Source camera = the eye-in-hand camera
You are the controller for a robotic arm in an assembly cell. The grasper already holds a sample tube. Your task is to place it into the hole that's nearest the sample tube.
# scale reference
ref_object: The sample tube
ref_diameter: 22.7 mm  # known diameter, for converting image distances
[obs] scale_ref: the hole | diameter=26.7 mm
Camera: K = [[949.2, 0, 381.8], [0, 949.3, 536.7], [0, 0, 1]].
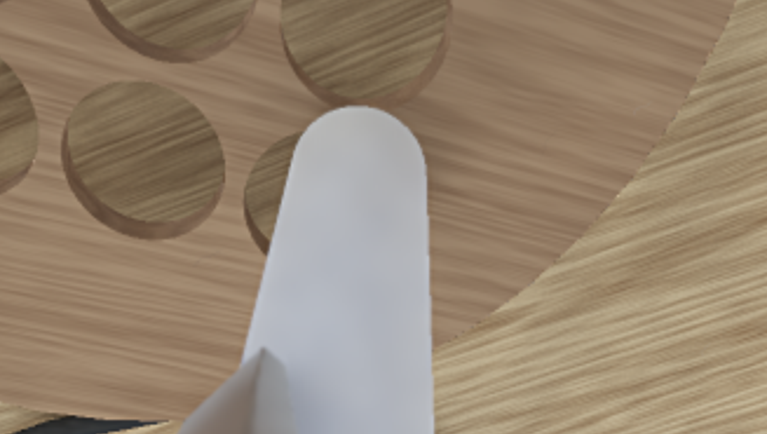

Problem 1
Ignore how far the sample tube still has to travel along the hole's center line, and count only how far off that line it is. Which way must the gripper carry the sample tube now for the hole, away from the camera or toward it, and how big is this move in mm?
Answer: Away from the camera, 6 mm.

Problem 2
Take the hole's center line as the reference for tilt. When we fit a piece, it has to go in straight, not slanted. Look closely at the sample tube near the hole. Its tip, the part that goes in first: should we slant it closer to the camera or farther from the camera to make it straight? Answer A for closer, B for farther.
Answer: A

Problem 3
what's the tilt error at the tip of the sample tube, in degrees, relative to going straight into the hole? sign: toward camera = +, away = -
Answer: -2°

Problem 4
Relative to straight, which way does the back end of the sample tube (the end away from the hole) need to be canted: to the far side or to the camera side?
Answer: Far side

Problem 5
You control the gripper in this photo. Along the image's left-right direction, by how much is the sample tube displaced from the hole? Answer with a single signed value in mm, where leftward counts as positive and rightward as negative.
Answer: -7 mm

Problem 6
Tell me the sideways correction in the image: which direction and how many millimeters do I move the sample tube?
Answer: Left, 7 mm

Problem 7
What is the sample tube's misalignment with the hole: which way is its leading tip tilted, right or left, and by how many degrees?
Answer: Right, 6 degrees
